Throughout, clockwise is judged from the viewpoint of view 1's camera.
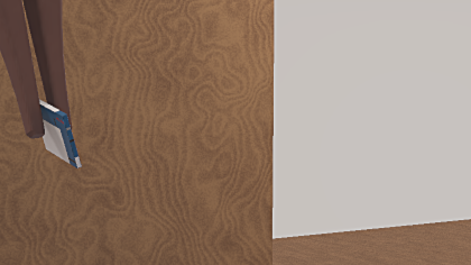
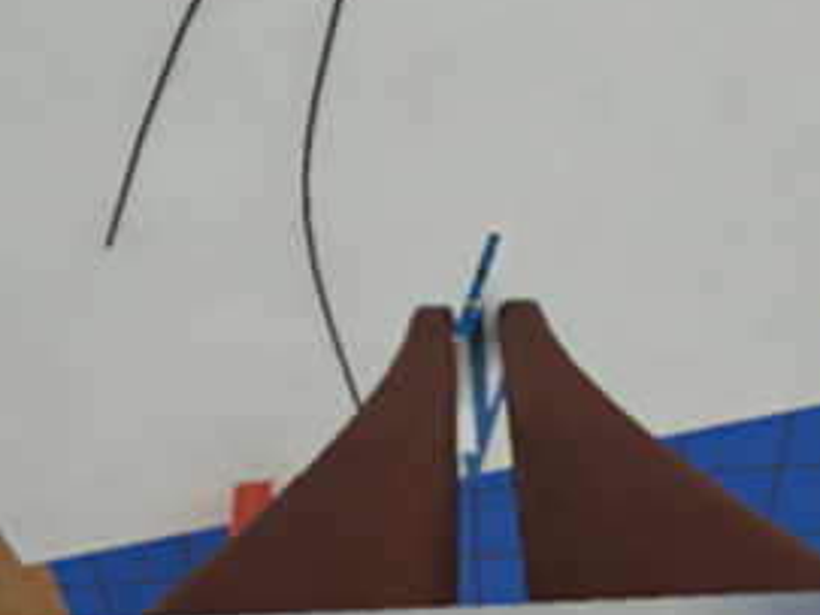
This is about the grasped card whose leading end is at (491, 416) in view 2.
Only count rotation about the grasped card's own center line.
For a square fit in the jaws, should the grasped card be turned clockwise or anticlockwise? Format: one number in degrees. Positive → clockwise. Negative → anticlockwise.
17
